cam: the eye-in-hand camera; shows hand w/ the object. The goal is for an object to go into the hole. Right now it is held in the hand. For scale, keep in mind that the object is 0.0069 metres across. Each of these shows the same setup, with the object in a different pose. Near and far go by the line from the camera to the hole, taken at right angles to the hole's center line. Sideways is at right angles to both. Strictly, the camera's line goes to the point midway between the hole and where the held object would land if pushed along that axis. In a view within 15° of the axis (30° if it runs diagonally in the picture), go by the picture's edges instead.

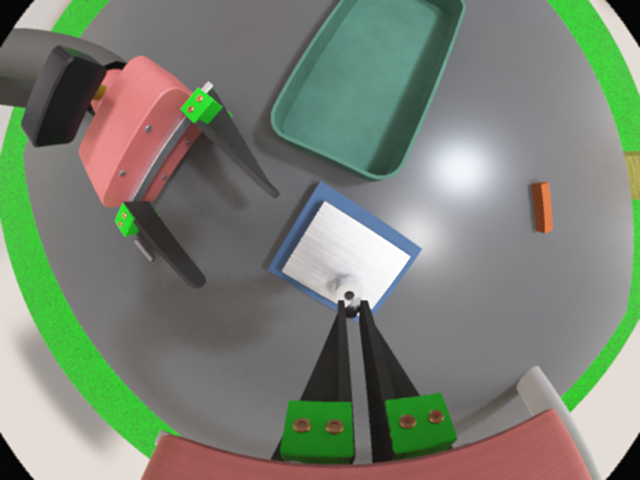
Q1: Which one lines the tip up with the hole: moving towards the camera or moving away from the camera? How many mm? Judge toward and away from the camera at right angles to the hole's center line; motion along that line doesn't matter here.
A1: 3 mm away
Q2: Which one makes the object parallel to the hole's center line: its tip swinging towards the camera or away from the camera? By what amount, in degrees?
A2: 20.3° towards
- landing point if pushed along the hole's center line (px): [355, 290]

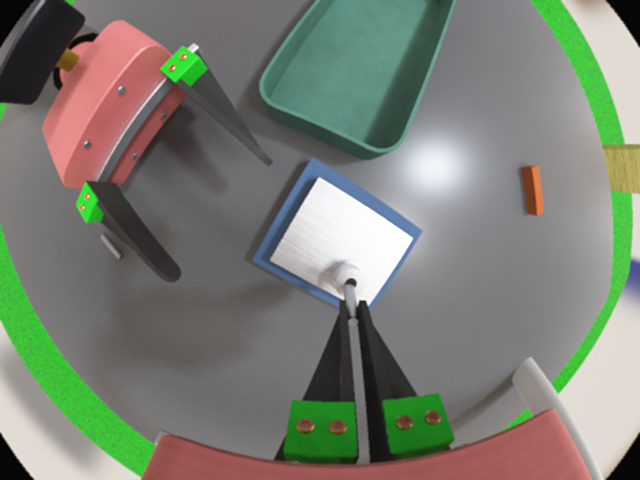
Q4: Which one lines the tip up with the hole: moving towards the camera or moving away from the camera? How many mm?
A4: 2 mm towards
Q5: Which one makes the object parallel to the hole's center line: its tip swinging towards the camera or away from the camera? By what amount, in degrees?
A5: 4.2° away
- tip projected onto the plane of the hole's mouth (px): [348, 288]

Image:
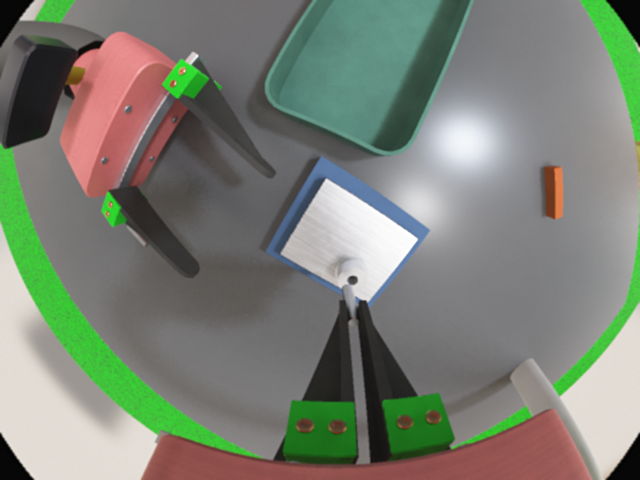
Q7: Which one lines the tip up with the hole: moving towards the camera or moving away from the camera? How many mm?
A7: 2 mm away
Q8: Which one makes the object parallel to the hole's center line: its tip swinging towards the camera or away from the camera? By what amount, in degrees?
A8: 1.6° away
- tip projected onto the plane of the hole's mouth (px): [345, 278]

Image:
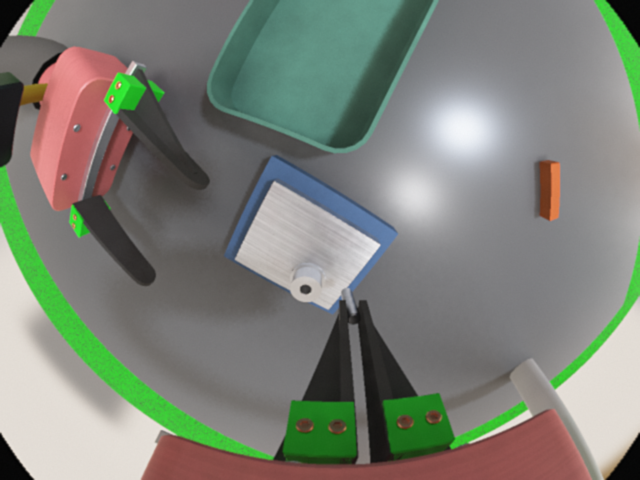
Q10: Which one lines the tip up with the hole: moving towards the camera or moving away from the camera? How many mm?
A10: 0 mm
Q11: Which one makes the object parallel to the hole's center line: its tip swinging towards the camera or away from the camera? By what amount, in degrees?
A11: 11.2° towards
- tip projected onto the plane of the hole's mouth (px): [346, 291]

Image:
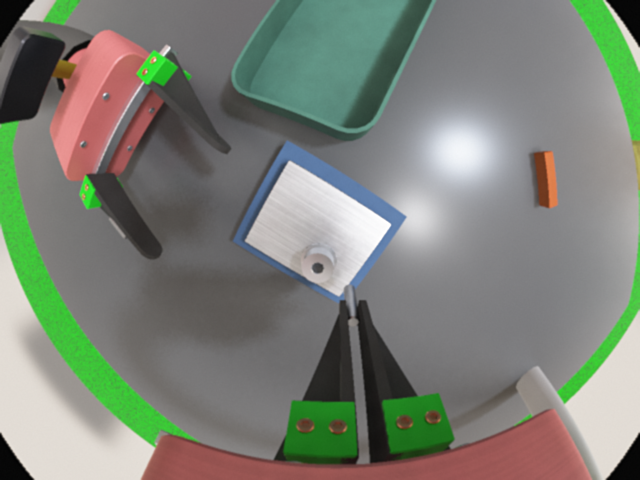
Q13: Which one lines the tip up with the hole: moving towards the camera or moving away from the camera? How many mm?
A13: 12 mm towards
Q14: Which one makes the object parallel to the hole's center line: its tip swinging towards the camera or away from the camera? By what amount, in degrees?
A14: 3.5° away
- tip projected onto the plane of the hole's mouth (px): [348, 286]
